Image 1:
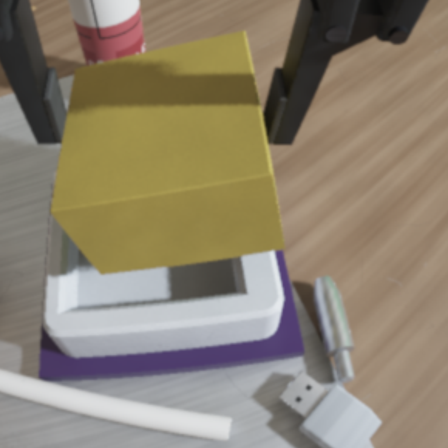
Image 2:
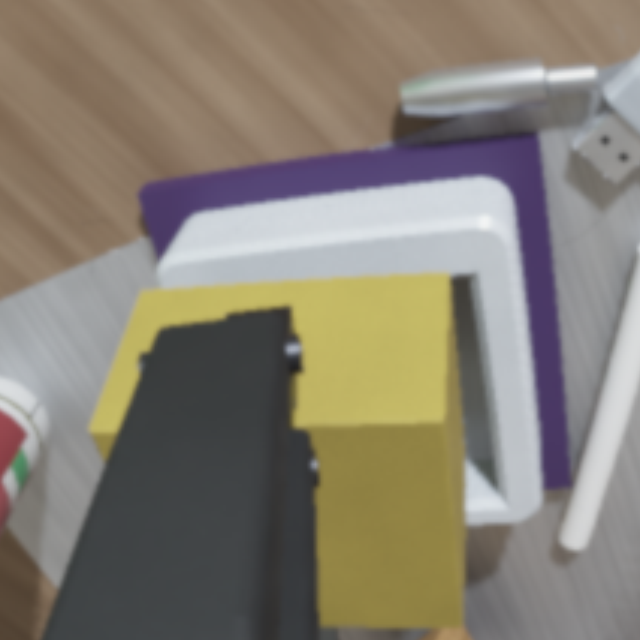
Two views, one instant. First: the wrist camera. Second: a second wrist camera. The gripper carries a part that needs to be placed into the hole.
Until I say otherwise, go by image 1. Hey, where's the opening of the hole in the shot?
(147, 227)
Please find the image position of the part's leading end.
(187, 188)
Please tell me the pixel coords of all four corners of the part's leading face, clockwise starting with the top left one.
(112, 140), (261, 111), (285, 249), (101, 275)
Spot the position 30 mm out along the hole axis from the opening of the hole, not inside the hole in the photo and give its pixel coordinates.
(133, 172)
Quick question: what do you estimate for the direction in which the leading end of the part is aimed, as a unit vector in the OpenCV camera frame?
[0.28, 0.65, 0.71]
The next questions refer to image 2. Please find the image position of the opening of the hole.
(355, 410)
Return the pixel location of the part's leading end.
(315, 391)
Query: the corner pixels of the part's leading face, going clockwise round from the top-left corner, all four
(141, 288), (449, 270), (467, 483), (211, 487)
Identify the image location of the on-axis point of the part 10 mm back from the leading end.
(309, 428)
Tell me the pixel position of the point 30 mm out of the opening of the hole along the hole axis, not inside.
(334, 500)
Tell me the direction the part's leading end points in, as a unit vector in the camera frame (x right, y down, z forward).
[0.13, -0.75, 0.65]
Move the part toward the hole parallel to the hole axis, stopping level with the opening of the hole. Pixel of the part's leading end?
(327, 350)
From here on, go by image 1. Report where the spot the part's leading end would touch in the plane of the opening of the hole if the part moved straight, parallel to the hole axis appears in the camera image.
(190, 215)
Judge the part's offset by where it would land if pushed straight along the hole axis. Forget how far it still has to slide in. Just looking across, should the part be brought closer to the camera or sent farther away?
closer
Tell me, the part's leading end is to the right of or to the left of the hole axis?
right
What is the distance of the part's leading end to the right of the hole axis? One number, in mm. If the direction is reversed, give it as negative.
16
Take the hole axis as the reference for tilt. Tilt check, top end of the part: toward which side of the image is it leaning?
Left
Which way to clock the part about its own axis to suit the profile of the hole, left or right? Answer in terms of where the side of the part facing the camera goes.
right
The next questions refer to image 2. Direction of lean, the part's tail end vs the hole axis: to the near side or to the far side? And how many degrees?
far side, 9°
